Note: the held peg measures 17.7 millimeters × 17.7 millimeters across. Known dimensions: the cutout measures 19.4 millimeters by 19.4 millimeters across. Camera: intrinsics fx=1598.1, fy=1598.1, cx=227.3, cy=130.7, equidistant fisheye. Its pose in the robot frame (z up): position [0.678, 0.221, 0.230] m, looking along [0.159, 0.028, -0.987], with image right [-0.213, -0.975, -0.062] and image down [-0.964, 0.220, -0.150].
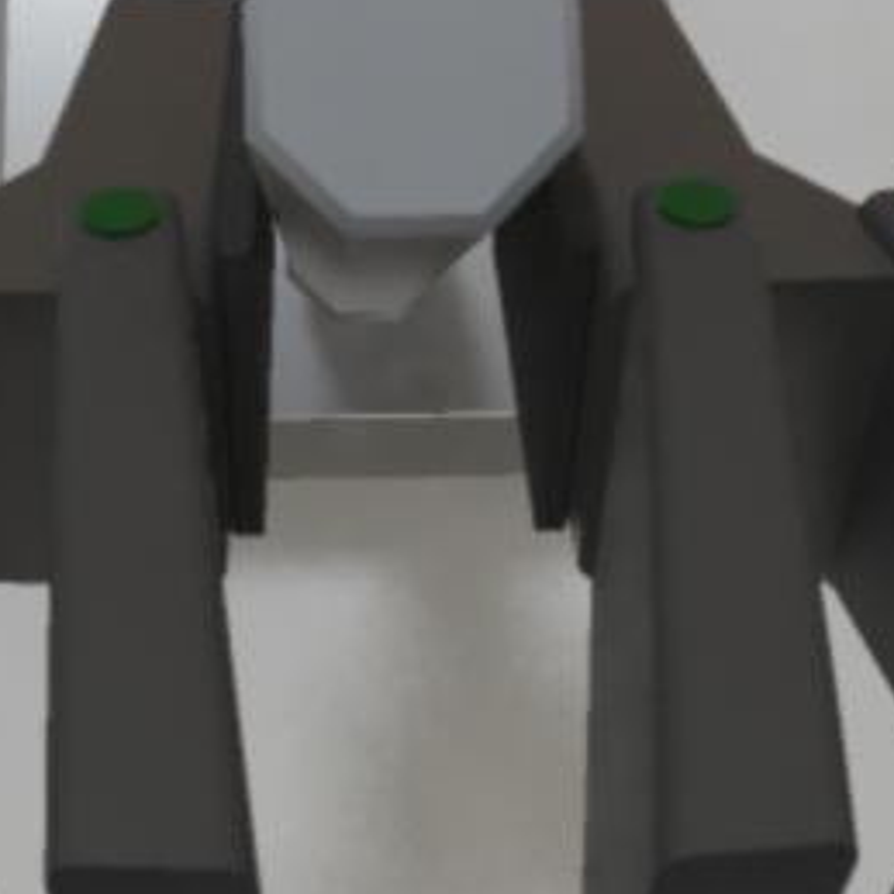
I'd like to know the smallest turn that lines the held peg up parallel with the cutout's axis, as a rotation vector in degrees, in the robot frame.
[0, 0, 0]
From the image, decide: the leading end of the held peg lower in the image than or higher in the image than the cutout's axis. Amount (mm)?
Higher, 0.1 mm
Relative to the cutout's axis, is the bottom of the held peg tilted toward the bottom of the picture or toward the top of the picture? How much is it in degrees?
0 degrees
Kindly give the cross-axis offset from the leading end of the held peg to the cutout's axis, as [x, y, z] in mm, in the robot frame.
[-0.1, 0.0, 0.0]
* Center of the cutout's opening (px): (365, 241)
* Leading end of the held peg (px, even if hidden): (366, 236)
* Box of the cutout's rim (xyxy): [285, 162, 445, 321]
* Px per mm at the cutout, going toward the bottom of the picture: 8.2
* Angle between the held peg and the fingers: 40 degrees
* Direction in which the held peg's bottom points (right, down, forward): [0.06, 0.15, 0.99]
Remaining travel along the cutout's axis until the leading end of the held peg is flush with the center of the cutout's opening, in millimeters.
Hard to tell from nearly end-on: probably 0 to 16 mm. A side view would settle it.
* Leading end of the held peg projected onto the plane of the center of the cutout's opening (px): (365, 240)
